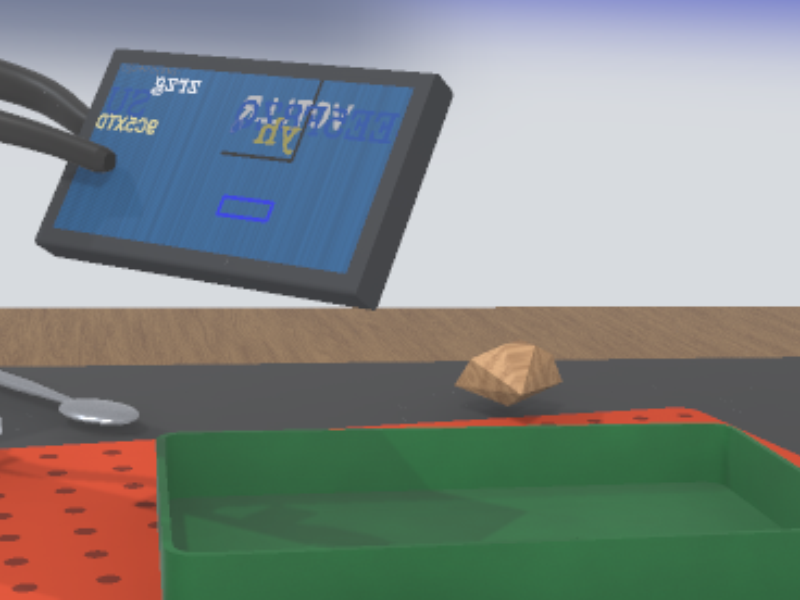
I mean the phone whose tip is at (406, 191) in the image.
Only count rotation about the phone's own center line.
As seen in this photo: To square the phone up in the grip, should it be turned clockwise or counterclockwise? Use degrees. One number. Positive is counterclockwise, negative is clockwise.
31
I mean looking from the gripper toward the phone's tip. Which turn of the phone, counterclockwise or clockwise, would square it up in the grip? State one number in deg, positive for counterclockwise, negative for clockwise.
-31
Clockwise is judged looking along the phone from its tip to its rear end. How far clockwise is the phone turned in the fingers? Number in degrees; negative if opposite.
31
